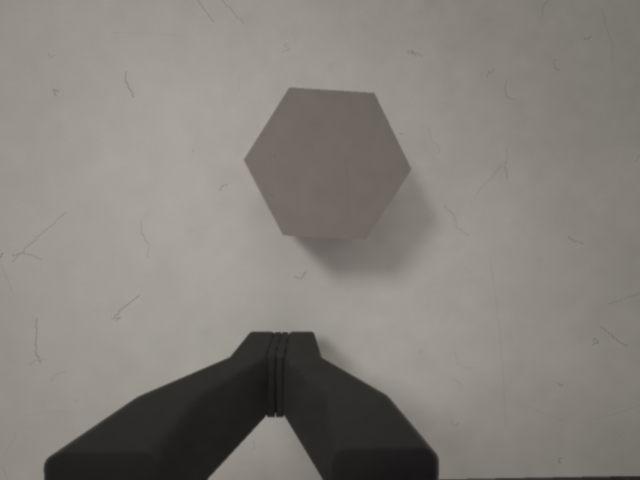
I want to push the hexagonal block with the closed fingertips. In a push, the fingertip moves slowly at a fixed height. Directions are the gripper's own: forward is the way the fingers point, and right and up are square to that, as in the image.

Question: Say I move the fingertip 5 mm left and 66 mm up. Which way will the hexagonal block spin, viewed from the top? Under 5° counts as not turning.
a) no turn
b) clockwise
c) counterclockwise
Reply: b
